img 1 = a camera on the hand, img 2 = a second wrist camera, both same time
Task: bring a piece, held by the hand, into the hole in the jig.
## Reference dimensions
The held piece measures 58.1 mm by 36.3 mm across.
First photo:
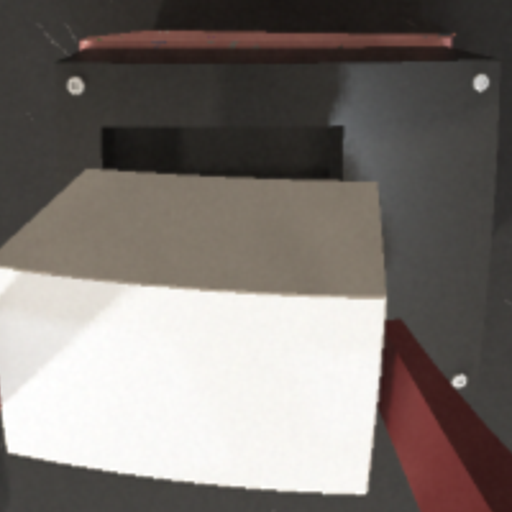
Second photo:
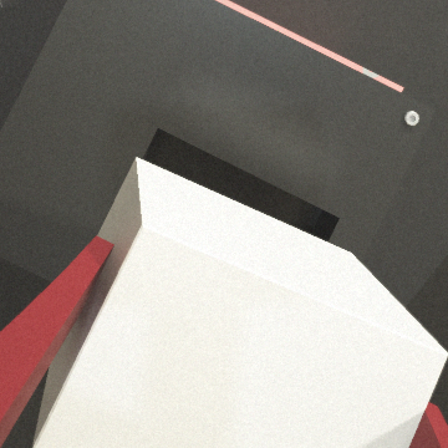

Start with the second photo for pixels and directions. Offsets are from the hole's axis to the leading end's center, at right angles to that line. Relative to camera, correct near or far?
Far

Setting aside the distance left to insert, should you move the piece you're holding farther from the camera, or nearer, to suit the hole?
Farther

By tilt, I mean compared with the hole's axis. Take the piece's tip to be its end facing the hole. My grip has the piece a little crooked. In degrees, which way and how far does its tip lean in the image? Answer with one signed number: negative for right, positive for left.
11°

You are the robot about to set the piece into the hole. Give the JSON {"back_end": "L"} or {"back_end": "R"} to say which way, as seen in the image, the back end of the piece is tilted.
{"back_end": "R"}
